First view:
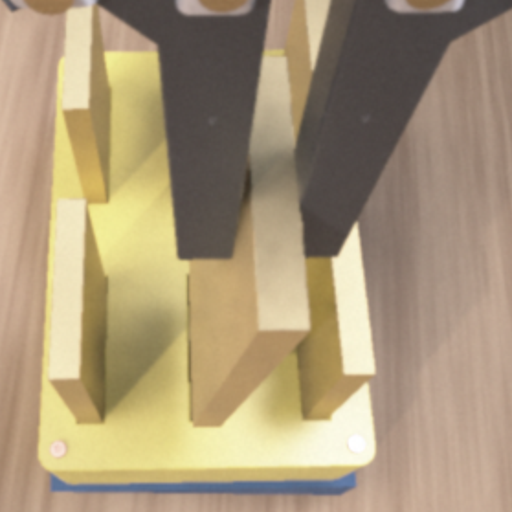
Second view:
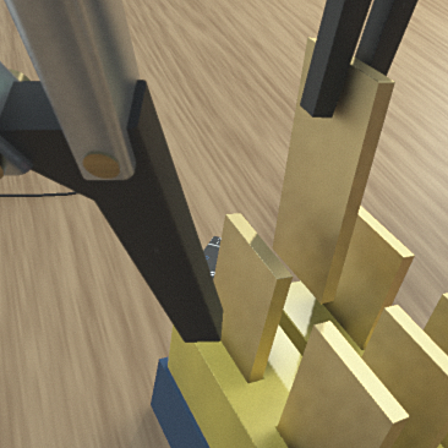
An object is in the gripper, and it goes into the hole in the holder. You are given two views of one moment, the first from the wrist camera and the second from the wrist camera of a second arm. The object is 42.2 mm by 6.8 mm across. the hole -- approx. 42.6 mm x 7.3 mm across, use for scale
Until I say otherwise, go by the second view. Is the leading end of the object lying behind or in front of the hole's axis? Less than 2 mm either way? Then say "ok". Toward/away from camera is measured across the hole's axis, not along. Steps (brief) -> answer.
The second view: tip at [301, 273], hole at [292, 331]
The first view: tip at [203, 339], hole at [201, 345]
Let g be the gap along the axis, d the offset away from the second view's camera, and s the offset to the right in the second view
s ≈ -4.1 mm
In the second view it looks 26.1 mm out along the axis: 0.76 g + 0.65 d + 0.01 s = 26.1
In the first view it looks 1.3 mm out along the axis: 0.25 g - 0.8 d + 0.55 s = 1.3
Solving: g = 30.1 mm, d = 5.0 mm
So: behind
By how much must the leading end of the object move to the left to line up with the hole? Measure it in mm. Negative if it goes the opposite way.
-4.1
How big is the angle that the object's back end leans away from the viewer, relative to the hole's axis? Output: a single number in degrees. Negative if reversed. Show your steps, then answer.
If it were straight, the object would be seen about 56° from end-on
It's seen about 54° from end-on
Its back end leans 56 - 54 = 2° toward the viewer, so its tip points away from the viewer
So: -2
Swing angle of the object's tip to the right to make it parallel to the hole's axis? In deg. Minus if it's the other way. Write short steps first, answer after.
Tip at [301, 273]
50 mm back along its center line: [323, 171]
If it were straight, that would be at [333, 172]
The difference has a component of 8.9 px to the left
At about 2.58 px/mm, that's 8.9 / 2.58 = 3.4 mm
Its back end leans asin(3.4 / 50) = 4° that way, so its tip points to the right
So: -4
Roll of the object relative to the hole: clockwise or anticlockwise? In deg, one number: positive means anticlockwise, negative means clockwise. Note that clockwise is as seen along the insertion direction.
0
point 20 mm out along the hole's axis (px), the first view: [203, 325]
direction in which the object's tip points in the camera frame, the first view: [-0.07, 0.39, 0.92]
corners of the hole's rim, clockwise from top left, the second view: [264, 304], [277, 302], [322, 361], [309, 364]
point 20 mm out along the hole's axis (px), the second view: [302, 300]
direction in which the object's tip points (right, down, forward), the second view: [-0.19, 0.75, 0.64]
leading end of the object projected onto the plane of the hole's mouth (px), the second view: [286, 322]
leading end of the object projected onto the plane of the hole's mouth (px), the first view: [200, 367]
